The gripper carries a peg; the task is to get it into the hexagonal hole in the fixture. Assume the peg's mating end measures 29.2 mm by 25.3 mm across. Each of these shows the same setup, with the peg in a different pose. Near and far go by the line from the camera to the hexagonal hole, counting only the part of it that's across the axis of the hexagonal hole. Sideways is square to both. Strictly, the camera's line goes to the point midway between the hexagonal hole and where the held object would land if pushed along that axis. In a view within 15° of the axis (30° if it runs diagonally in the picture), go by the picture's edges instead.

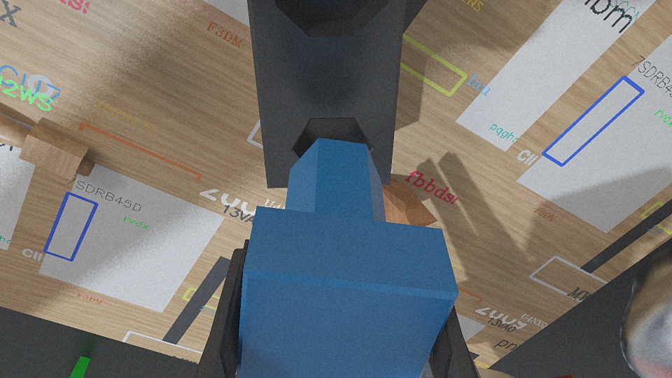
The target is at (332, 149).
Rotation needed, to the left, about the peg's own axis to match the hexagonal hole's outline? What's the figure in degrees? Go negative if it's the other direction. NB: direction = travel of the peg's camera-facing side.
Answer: 9
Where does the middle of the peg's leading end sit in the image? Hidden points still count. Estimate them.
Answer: (336, 172)
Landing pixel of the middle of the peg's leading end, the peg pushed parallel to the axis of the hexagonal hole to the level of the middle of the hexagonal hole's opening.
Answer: (332, 124)

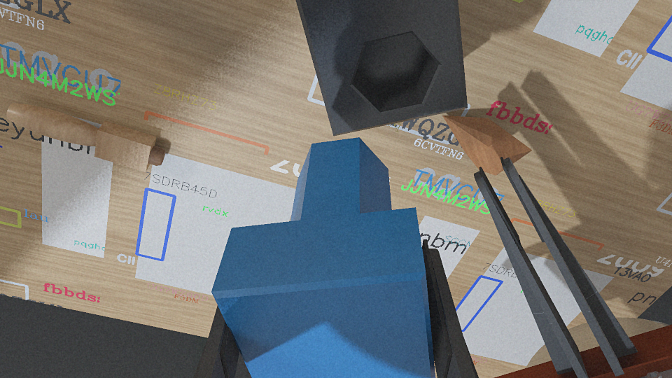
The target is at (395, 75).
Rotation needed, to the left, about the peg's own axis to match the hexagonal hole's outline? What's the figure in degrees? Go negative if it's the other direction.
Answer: 4
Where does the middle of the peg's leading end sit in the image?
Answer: (342, 172)
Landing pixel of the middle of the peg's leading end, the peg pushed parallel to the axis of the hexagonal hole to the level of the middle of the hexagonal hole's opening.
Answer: (341, 127)

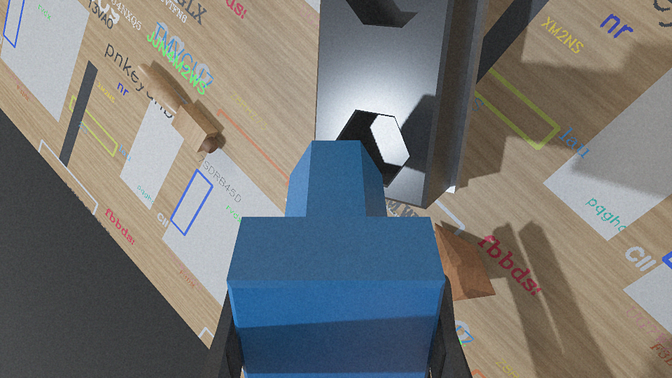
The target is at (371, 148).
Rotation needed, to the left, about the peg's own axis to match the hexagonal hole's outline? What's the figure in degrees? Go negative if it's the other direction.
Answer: 1
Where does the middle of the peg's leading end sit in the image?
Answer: (335, 172)
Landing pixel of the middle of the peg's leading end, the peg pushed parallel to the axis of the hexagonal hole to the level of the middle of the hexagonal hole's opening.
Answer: (379, 150)
